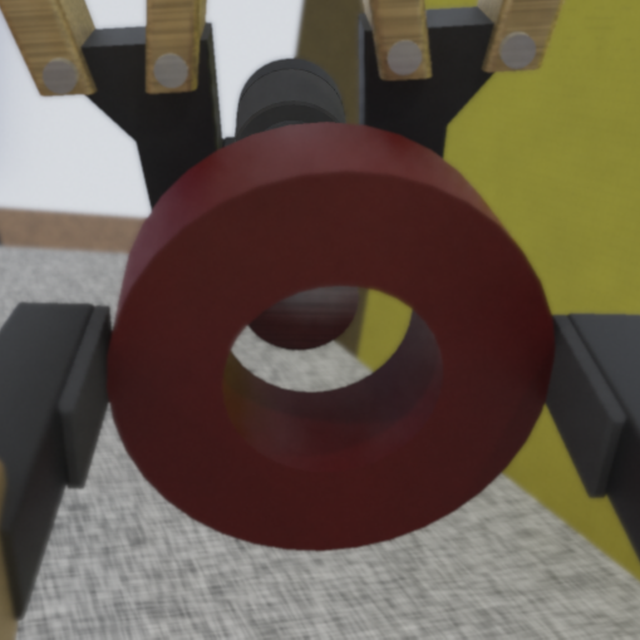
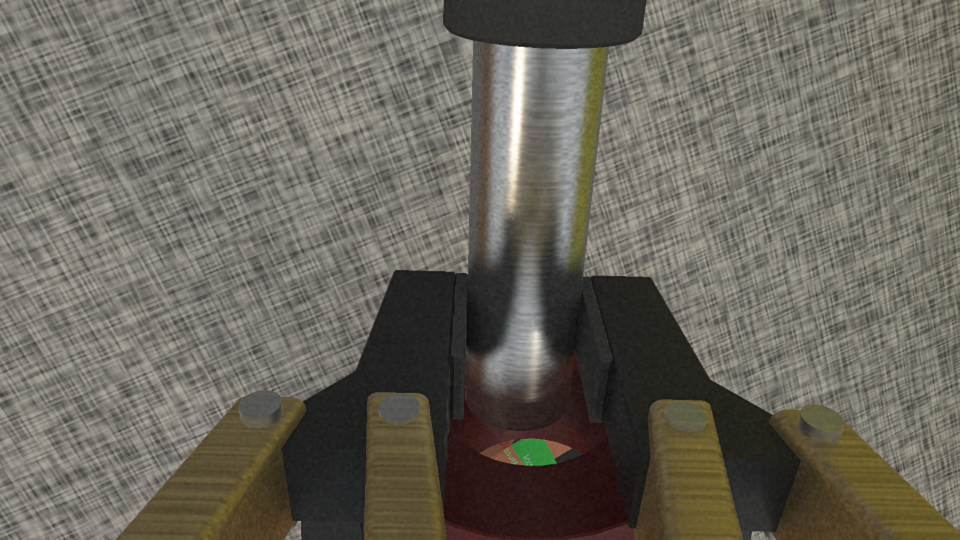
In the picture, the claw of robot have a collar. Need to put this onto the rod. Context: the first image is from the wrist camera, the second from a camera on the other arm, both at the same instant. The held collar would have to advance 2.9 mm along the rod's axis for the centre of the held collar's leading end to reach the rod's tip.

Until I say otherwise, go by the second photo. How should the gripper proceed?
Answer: Swing the collar's rear end 4° left, pivoting on its leading end. Then guide it straight on.
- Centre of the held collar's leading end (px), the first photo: (316, 311)
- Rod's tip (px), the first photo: (299, 300)
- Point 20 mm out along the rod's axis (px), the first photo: (302, 377)
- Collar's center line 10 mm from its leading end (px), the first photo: (325, 348)
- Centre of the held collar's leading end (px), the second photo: (530, 408)
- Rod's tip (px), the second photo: (516, 395)
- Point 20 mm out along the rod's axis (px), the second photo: (511, 483)
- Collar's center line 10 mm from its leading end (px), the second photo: (530, 453)
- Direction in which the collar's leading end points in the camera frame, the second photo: [-0.04, -0.89, -0.46]
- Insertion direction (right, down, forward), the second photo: [0.03, -0.88, -0.47]
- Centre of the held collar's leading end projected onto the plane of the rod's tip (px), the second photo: (531, 394)
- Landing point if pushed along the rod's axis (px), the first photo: (316, 301)
